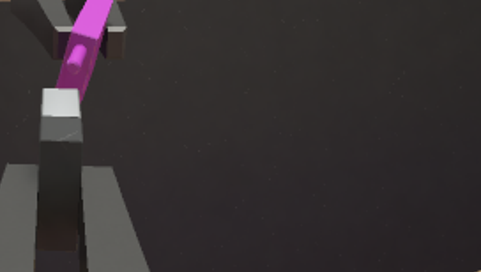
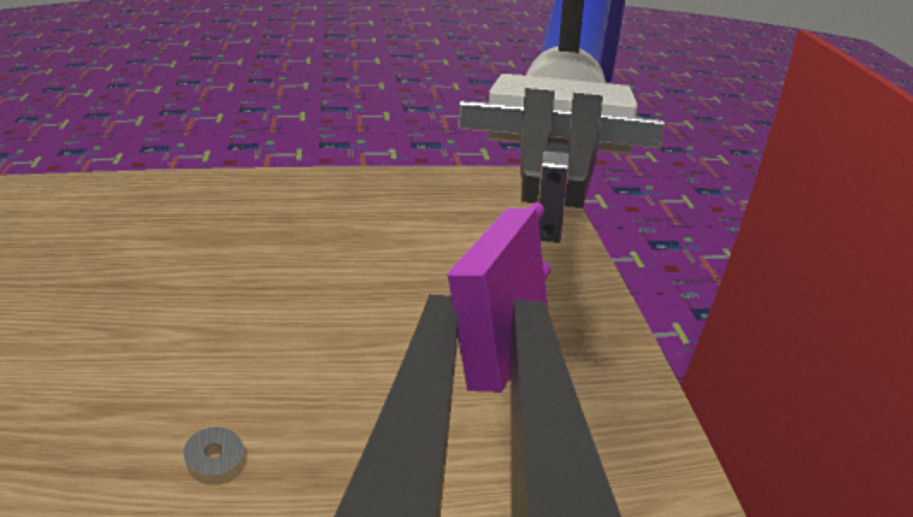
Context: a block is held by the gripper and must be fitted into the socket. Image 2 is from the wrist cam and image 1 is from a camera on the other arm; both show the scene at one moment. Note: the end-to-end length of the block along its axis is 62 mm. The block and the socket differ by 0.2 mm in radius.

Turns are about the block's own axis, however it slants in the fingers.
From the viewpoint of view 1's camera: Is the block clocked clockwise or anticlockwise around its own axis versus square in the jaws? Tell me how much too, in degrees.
12.2° clockwise
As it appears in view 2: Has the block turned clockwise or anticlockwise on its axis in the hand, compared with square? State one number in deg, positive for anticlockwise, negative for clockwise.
12.2
